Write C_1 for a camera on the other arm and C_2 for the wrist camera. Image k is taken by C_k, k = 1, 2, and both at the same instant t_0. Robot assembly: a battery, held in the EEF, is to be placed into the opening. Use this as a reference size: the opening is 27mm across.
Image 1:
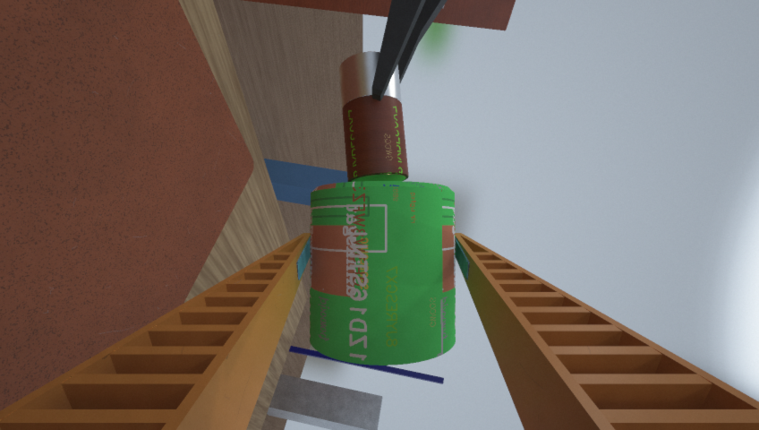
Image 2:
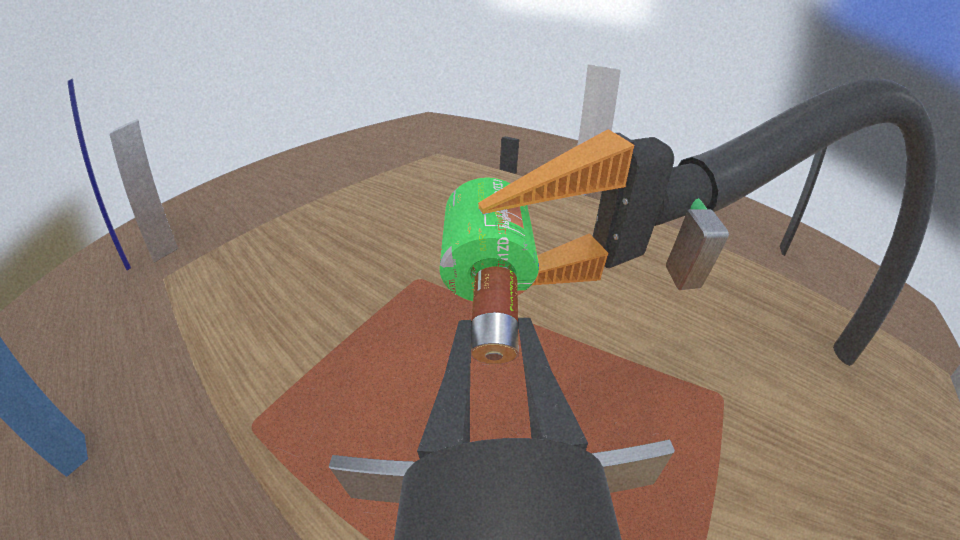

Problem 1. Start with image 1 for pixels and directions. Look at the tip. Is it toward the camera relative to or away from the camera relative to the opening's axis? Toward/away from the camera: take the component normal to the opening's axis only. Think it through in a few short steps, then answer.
Image 1: tip at [378, 180], opening at [378, 189]
Image 2: tip at [495, 279], opening at [491, 275]
Let g be the gap along the axis, d the offset away from image 1's camera, and s the offset to the right in image 1
s ≈ 0.0 mm
In image 1 it looks 3.8 mm out along the axis: 0.99 g - 0.11 d = 3.8
In image 2 it looks 2.3 mm across the axis (right is positive): -1.0 d + 0.01 s = 2.3
Solving: g = 3.6 mm, d = -2.3 mm
So: Toward

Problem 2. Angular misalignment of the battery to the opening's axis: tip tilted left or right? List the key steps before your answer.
Tip at [378, 180]
50 mm back along its center line: [368, 68]
If it were straight, that would be at [378, 64]
The difference has a component of 9.9 px left
At about 2.3 px/mm, that's 9.9 / 2.3 = 4.3 mm
Its back end leans asin(4.3 / 50) = 5° that way, so its tip points right
So: Right

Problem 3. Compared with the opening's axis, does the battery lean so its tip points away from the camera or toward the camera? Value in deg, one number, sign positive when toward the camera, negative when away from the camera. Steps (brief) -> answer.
Tip at [378, 180]
50 mm back along its center line: [368, 68]
If it were straight, that would be at [378, 64]
The difference has a component of 3.5 px away from the camera
At about 1.15 px/mm, that's 3.5 / 1.15 = 3.0 mm
Its back end leans asin(3.0 / 50) = 3° that way, so its tip points toward the camera
So: 3

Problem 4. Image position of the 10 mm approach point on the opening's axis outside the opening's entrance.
[378, 166]

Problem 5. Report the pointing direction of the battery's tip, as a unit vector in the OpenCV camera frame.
[0.09, 0.99, -0.09]

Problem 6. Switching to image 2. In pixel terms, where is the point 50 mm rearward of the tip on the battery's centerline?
[494, 354]

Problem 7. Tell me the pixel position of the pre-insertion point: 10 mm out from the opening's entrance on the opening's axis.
[492, 287]

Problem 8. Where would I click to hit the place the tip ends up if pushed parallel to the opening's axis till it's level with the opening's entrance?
[495, 275]

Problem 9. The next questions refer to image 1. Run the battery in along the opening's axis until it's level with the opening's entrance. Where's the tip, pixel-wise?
[378, 189]

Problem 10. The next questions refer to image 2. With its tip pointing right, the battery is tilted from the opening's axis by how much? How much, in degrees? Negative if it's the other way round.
4

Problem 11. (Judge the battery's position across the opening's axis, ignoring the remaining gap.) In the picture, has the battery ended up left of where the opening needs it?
No

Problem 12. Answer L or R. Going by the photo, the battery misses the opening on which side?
R

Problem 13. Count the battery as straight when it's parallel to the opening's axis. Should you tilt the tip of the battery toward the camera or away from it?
away
